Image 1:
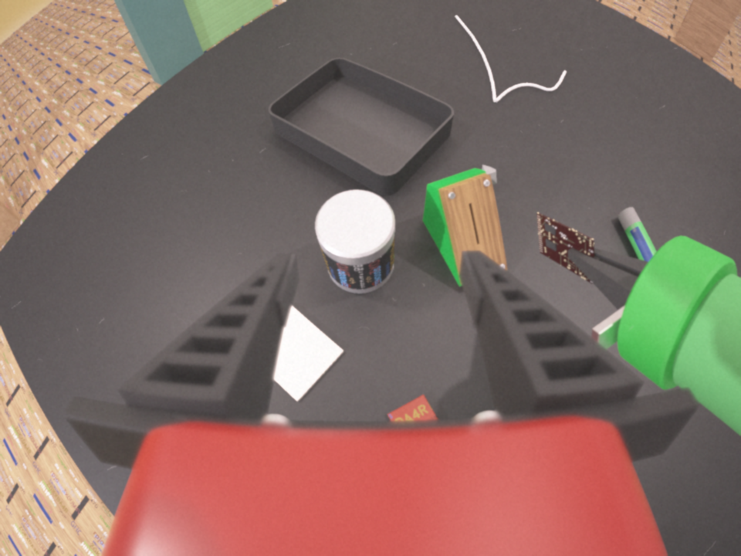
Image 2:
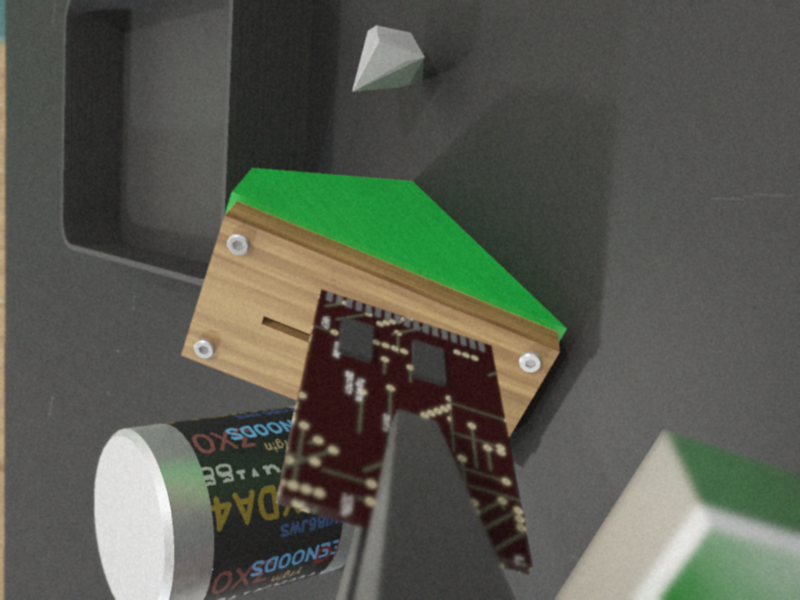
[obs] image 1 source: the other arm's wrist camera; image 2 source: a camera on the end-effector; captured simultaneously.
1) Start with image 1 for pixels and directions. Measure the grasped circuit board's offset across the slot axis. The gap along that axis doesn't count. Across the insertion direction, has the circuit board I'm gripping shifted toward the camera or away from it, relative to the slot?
It has shifted away from the camera.
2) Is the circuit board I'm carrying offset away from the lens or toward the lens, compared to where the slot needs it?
It's offset away from the lens.
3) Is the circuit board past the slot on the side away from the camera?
Yes
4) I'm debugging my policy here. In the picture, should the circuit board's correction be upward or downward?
Downward
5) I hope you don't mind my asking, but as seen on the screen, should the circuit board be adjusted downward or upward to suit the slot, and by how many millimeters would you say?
Downward, 15.6 mm
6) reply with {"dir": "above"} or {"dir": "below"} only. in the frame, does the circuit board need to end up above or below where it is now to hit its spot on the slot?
{"dir": "below"}
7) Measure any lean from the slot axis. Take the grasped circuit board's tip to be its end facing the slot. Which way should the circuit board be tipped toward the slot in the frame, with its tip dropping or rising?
dropping
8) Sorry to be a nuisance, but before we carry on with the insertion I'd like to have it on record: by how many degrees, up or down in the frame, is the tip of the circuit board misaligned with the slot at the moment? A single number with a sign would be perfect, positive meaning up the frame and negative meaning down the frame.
+2.5°
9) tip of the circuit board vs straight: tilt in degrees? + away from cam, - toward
-6.0°
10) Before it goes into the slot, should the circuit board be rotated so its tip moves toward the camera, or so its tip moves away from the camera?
It should be rotated so its tip moves away from the camera.
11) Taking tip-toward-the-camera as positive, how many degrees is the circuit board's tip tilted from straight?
6.0 degrees
